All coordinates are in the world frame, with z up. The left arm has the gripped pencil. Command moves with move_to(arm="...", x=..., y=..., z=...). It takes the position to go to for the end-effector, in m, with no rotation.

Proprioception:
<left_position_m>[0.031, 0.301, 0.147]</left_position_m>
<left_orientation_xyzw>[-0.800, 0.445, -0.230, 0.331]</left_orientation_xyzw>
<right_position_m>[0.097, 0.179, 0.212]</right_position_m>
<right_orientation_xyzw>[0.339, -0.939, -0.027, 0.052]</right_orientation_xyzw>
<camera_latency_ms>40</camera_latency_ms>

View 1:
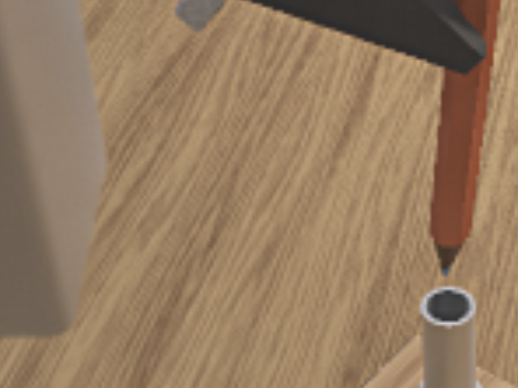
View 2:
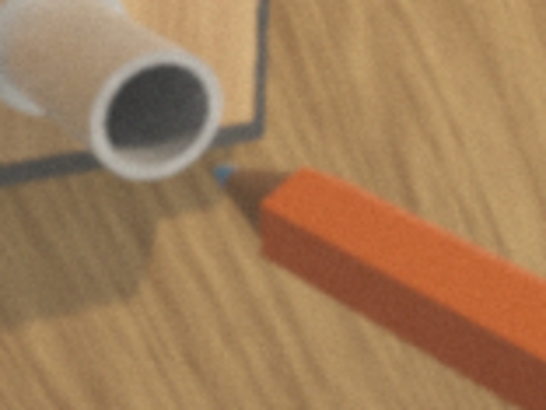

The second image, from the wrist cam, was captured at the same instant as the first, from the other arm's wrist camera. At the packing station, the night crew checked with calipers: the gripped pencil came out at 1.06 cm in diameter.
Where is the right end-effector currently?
[0.097, 0.179, 0.212]
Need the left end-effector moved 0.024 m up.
move_to(arm="left", x=0.031, y=0.301, z=0.171)
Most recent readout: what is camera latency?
40 ms
